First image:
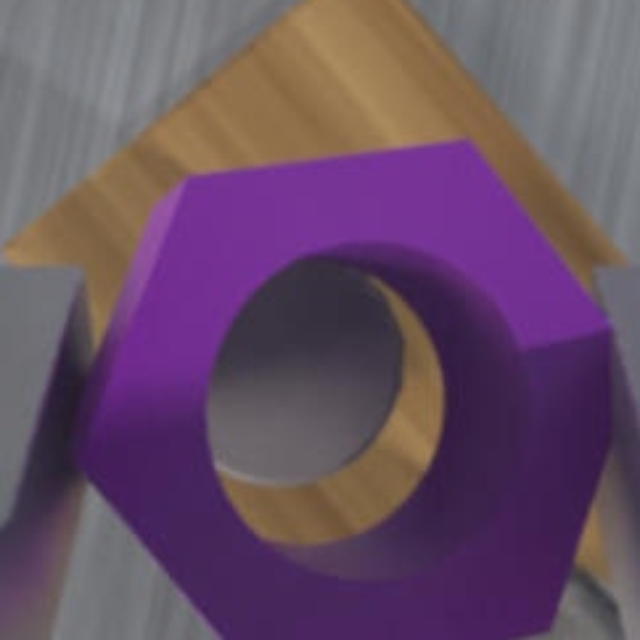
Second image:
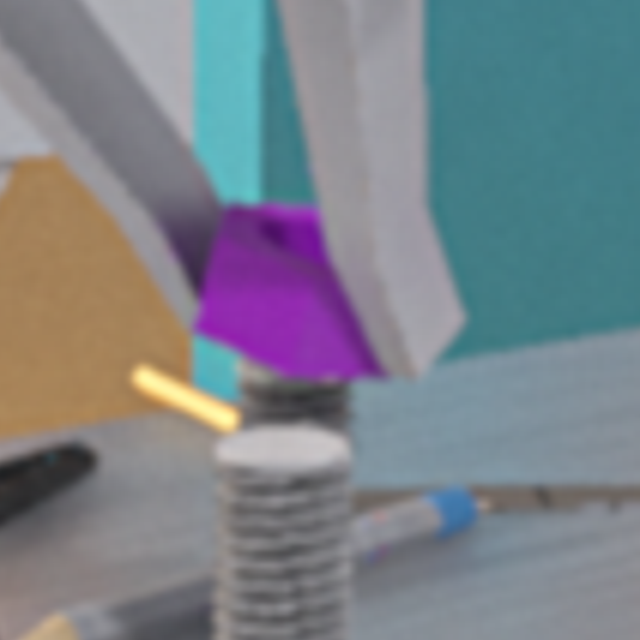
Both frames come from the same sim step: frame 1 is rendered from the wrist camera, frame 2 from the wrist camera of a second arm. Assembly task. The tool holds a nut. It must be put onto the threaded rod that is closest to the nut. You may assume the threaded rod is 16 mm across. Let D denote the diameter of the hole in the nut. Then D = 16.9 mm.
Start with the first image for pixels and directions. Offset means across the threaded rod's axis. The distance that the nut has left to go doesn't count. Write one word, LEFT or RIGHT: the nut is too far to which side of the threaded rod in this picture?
RIGHT
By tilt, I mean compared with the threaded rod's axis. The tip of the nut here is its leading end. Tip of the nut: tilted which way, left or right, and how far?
15° to the left
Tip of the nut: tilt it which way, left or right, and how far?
15° to the right
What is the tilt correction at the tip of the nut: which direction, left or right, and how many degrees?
Right, 15°
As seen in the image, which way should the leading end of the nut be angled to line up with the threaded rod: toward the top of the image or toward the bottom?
top
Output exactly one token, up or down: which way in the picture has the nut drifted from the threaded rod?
down
